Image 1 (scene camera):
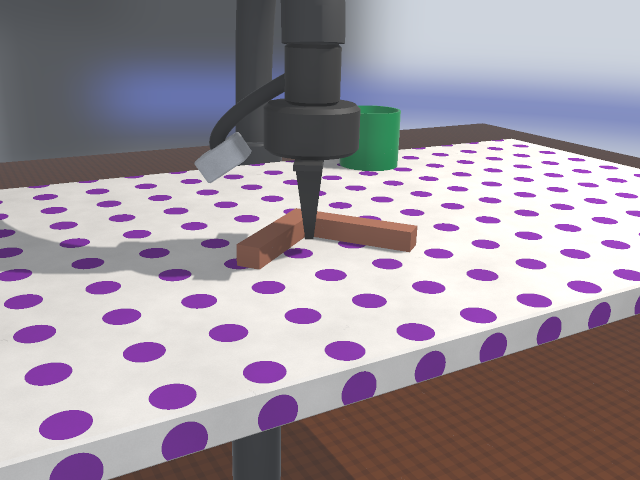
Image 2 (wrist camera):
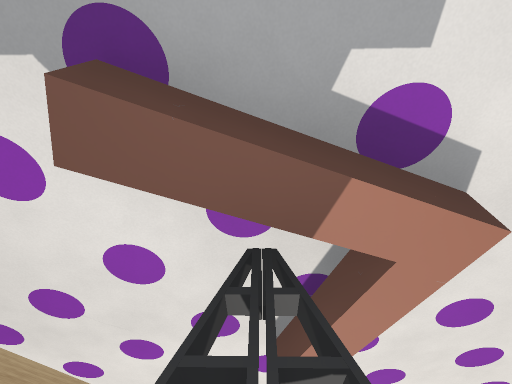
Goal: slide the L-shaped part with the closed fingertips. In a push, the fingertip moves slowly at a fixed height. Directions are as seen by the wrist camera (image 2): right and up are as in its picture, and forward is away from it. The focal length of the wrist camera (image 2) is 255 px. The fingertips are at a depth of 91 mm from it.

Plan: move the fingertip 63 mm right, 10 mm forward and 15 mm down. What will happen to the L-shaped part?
It slides along with almost no turn.
